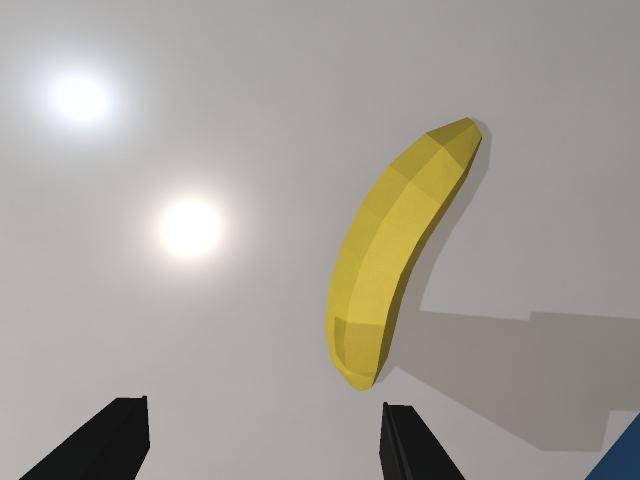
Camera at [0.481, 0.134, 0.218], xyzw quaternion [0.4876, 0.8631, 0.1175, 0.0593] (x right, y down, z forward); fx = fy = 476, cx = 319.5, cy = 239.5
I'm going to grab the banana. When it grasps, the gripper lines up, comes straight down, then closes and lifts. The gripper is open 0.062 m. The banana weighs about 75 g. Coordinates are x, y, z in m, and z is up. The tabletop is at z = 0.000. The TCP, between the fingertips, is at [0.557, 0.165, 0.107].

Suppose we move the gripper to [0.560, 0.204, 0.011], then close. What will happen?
It's held firmly, and lifts cleanly.

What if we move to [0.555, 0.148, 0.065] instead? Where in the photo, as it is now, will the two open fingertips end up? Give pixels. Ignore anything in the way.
[149, 318] and [328, 324]

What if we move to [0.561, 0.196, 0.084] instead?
[254, 428] and [444, 433]

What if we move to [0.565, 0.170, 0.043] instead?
[203, 341] and [357, 346]

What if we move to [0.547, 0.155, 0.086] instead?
[157, 337] and [361, 343]

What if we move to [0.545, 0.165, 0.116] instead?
[159, 405] and [412, 412]

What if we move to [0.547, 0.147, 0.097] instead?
[119, 345] and [343, 351]
